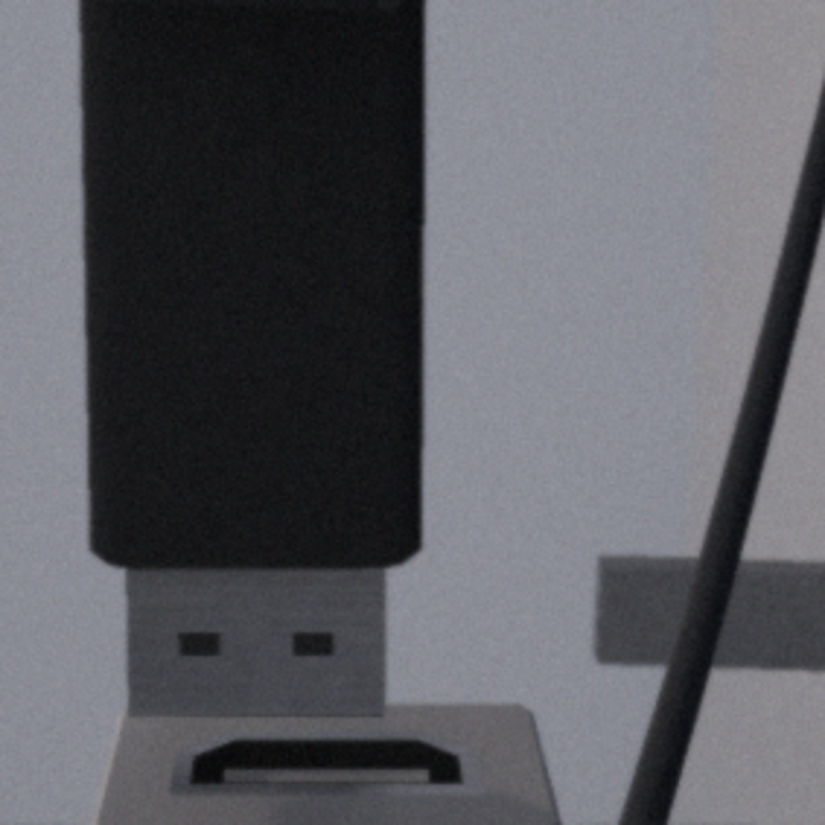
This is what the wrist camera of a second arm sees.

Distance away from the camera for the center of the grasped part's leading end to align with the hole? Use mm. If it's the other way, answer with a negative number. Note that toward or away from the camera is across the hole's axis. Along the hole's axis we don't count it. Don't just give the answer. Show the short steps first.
Leading end at (258, 701), hole at (326, 761)
Gap along the axis ≈ 2.5 mm
Pushed straight in, it lands at (258, 744)
Its miss has a component of 18.0 px away from the camera
Scale that way ≈ 8.75 px/mm
Offset = 18.0 / 8.75 = 2.1 mm
=> -2.1
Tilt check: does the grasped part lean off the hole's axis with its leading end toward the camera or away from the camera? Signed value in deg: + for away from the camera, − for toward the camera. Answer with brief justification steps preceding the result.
If it were straight, the grasped part would be seen about 64° from end-on
It's seen about 65° from end-on
Its tail end leans 65 - 64 = 1° away from the camera, so its leading end points toward the camera
=> -1
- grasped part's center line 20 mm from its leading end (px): (256, 350)
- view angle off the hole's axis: 62°
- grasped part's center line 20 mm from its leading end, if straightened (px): (256, 352)
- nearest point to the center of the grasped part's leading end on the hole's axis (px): (326, 717)
